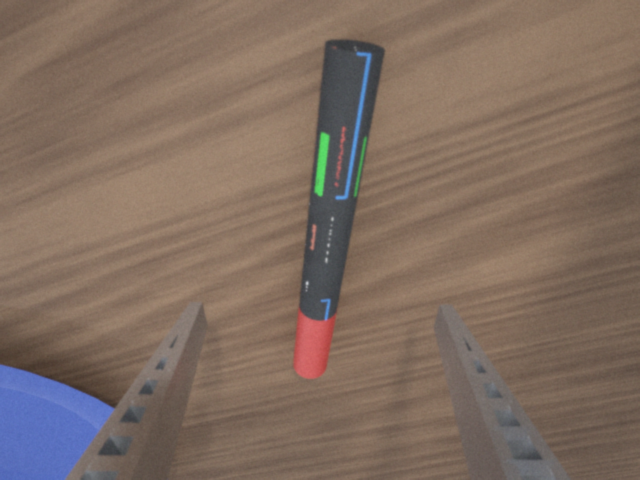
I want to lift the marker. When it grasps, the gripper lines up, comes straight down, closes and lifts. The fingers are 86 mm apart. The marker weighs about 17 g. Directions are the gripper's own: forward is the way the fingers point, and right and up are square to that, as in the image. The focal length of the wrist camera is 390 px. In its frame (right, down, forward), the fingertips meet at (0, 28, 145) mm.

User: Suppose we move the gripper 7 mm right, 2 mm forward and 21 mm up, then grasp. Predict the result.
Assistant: The fingers miss it, and close on air.

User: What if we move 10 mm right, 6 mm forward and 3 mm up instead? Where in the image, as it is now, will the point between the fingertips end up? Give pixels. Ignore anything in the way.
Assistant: (348, 297)

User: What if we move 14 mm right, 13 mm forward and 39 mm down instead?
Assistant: (351, 352)

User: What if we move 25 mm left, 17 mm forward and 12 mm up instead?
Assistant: (256, 260)

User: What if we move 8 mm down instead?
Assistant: (320, 330)

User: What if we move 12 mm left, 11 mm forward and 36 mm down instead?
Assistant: (294, 349)
